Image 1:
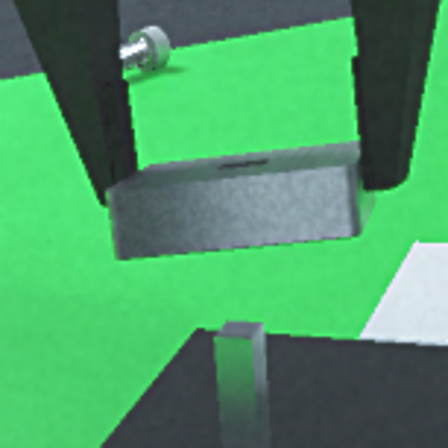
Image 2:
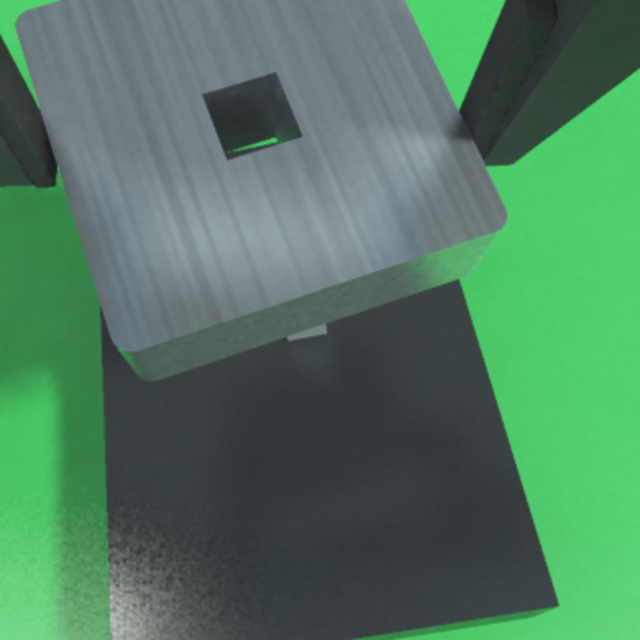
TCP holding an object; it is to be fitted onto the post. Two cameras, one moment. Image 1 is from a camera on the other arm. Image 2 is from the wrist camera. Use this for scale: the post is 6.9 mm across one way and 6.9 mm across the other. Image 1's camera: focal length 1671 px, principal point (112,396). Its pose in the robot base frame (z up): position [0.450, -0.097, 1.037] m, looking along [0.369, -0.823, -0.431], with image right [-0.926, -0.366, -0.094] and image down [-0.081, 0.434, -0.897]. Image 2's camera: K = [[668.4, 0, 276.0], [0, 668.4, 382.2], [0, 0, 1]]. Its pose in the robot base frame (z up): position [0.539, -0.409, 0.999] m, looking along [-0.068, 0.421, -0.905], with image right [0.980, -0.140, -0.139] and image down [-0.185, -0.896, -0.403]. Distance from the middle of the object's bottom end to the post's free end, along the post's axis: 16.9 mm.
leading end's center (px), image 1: (251,230)
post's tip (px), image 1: (238,327)
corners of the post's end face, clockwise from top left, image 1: (227,319), (260,322), (250,335), (217,333)
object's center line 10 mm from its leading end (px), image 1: (244,172)
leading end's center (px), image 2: (254,176)
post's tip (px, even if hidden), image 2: (287,235)
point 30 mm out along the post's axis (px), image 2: (250,59)
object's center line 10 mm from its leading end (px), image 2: (252,123)
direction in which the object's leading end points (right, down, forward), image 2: [-0.01, 0.25, 0.97]
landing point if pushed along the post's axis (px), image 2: (274,257)
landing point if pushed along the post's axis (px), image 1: (256,321)
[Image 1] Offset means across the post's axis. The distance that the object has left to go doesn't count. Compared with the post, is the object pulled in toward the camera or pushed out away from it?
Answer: Pushed out
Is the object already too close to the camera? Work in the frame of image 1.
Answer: No
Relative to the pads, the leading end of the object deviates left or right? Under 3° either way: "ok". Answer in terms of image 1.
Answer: ok
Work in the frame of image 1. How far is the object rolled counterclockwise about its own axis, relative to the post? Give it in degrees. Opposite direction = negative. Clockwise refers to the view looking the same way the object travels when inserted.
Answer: 11
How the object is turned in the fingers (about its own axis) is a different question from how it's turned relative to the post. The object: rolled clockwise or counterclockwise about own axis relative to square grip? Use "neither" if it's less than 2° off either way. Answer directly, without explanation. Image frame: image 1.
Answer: counterclockwise
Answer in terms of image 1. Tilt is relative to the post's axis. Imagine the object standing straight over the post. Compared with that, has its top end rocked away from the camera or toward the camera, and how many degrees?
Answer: Away from the camera, 12 degrees.
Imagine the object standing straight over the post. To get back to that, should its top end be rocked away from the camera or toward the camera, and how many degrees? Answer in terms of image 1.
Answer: Toward the camera, 12 degrees.
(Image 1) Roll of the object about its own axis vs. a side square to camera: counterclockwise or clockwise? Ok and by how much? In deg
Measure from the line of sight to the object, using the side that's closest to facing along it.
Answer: clockwise, 8°
